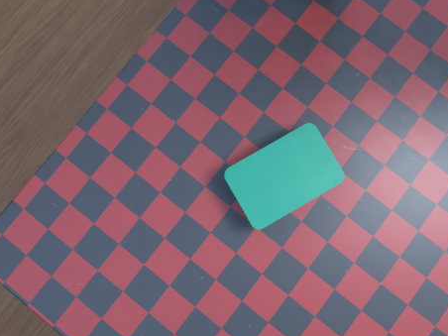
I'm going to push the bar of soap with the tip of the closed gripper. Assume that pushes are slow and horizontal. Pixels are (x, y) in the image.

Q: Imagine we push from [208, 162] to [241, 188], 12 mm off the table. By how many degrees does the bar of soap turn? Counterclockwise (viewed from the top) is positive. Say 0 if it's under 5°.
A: 20
